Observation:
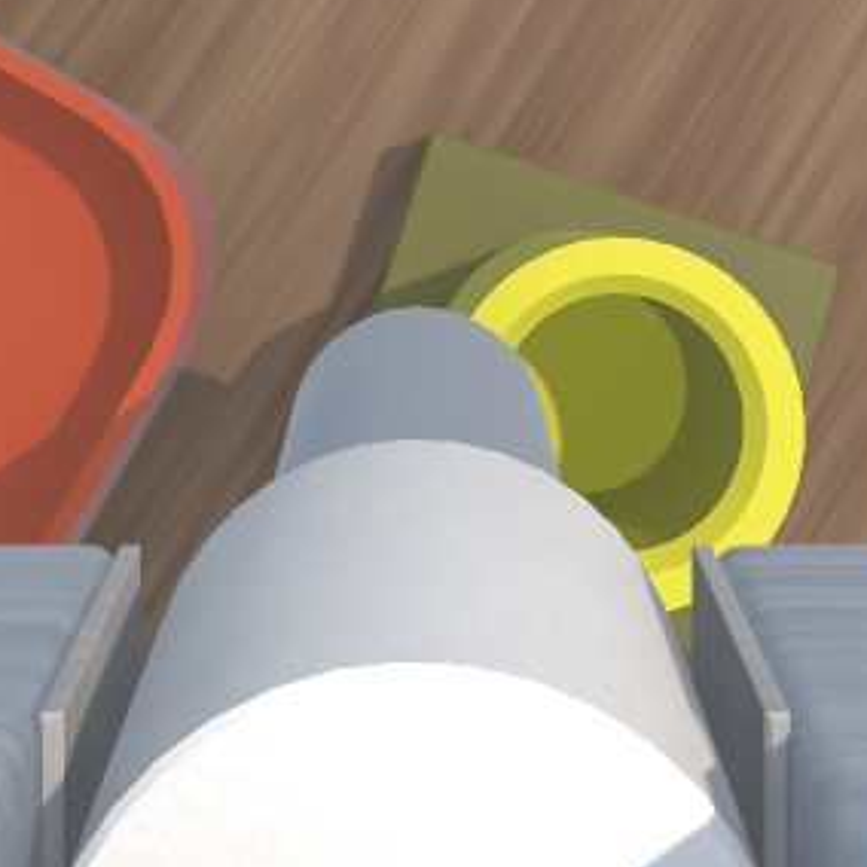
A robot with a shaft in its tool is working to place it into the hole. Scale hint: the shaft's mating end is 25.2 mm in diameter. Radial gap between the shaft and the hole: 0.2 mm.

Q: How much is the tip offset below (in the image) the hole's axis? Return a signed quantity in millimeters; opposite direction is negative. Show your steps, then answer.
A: Tip at [417, 428], hole at [622, 423]
Gap along the axis ≈ 1.9 mm
Pushed straight in, it lands at [417, 425]
Its miss has a component of 1.6 px toward the bottom of the picture
Scale that way ≈ 10.22 px/mm
Offset = 1.6 / 10.22 = 0.2 mm
Answer: 0.2
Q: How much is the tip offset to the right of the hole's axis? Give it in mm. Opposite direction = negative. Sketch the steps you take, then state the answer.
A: Tip at [417, 428], hole at [622, 423]
Gap along the axis ≈ 1.9 mm
Pushed straight in, it lands at [417, 425]
Its miss has a component of 204.3 px left
Scale that way ≈ 9.85 px/mm
Offset = 204.3 / 9.85 = 20.7 mm
Answer: -20.7
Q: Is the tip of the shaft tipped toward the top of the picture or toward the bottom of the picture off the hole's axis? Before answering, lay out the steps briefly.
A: Tip at [417, 428]
50 mm back along its center line: [416, 647]
If it were straight, that would be at [423, 523]
The difference has a component of 125.6 px toward the bottom of the picture
At about 15.05 px/mm, that's 125.6 / 15.05 = 8.3 mm
Its rear end leans asin(8.3 / 50) = 10° that way, so its tip points toward the top of the picture
Answer: Up
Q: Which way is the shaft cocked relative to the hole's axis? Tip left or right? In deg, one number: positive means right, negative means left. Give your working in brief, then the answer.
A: Tip at [417, 428]
50 mm back along its center line: [416, 647]
If it were straight, that would be at [423, 523]
The difference has a component of 7.3 px left
At about 14.29 px/mm, that's 7.3 / 14.29 = 0.5 mm
Its rear end leans asin(0.5 / 50) = 1° that way, so its tip points right
Answer: 1
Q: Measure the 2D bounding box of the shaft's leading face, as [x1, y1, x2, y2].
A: [312, 322, 523, 533]
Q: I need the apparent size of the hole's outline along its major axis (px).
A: 262
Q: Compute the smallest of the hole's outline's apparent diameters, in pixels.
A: 250
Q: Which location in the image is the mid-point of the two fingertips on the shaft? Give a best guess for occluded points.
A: [415, 734]
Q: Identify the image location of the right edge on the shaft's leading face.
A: [523, 428]
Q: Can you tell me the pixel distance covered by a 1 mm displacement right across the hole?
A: 9.8
